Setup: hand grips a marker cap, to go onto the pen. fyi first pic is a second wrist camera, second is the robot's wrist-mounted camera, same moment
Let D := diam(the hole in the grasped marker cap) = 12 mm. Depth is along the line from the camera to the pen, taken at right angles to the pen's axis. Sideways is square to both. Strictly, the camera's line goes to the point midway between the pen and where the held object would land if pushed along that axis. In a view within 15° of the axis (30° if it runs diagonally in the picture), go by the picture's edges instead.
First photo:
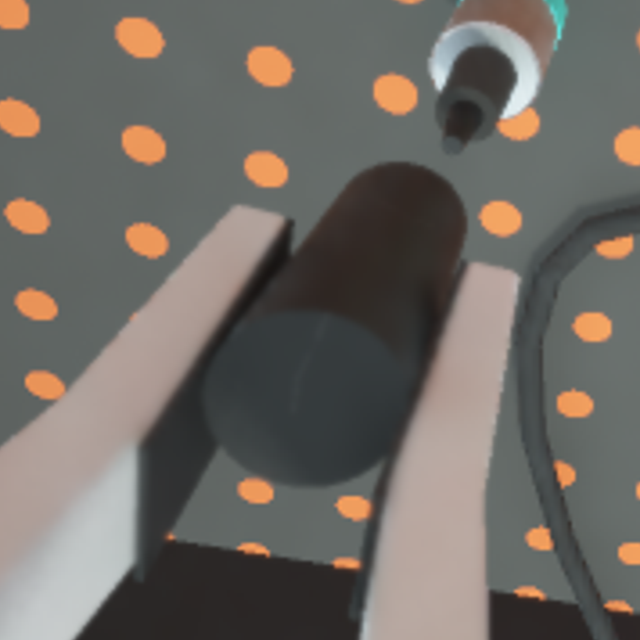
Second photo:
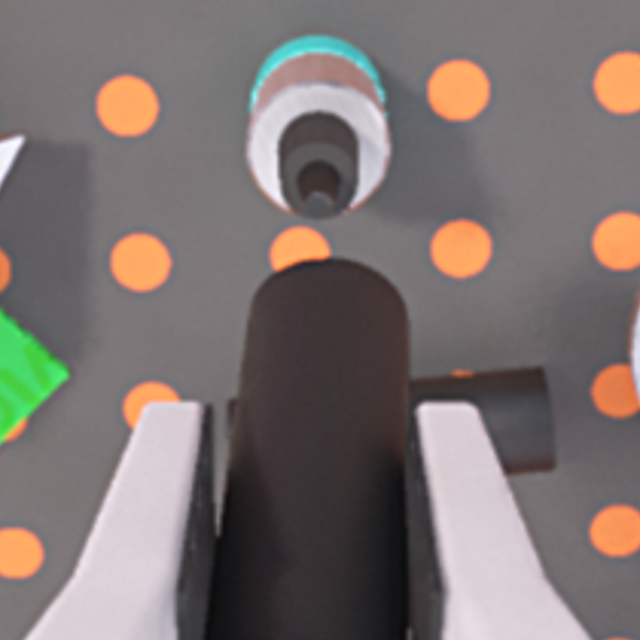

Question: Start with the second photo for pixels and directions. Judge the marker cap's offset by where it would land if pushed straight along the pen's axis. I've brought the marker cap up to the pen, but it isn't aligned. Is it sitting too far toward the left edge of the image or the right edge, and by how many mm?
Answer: The right edge, 1 mm
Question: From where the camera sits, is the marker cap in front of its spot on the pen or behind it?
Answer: behind
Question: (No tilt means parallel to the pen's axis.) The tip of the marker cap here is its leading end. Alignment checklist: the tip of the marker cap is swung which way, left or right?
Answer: right
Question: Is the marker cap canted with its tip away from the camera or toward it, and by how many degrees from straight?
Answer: Tip toward the camera, 17°
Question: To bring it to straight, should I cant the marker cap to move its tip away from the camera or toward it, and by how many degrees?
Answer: Tip away from the camera, 17°
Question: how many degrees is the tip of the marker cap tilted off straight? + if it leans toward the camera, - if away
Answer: +17°
